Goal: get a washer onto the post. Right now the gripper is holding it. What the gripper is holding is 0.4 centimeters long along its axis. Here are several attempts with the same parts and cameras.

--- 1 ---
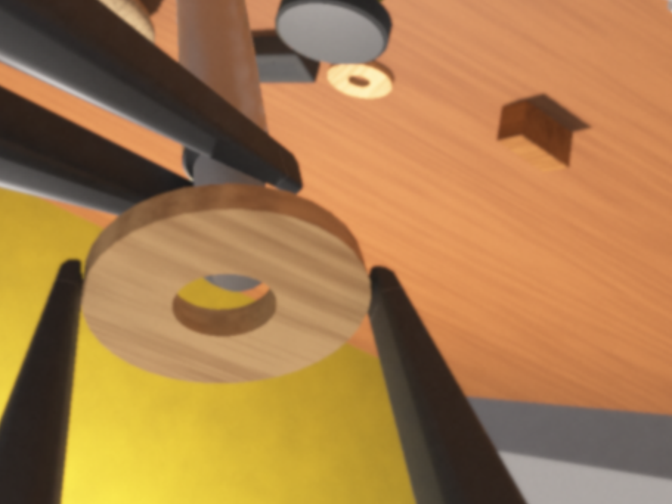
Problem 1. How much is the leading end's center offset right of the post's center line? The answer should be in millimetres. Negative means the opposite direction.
-2.3
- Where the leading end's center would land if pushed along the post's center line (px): [221, 274]

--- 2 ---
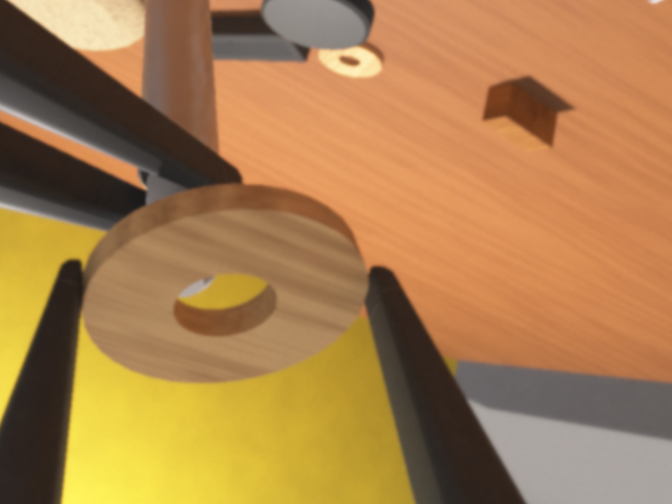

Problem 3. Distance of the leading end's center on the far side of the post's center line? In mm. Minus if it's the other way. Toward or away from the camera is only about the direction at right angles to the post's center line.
-10.2

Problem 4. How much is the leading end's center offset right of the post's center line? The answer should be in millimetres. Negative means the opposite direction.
5.7
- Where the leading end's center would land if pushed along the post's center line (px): [217, 238]
